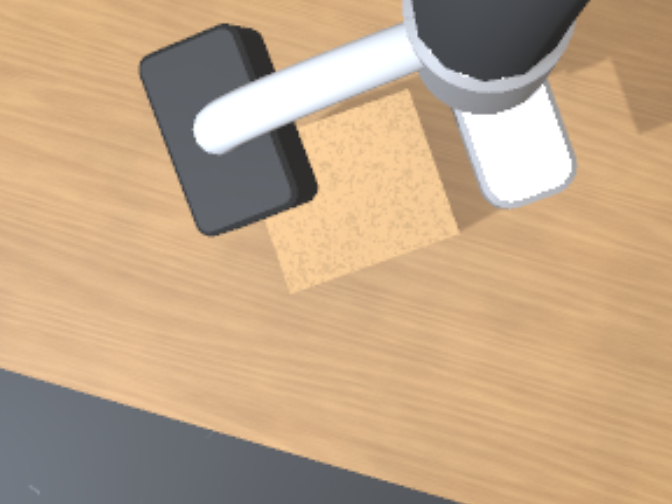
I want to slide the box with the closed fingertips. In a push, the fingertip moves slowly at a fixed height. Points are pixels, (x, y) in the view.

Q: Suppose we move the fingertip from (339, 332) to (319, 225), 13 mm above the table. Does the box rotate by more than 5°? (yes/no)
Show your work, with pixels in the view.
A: In the view, it goes mostly up.
The center of mass is at (355, 192).
The push's line passes left of the center of mass.
Pushing up, left of the center of mass, turns it clockwise.
Answer: yes
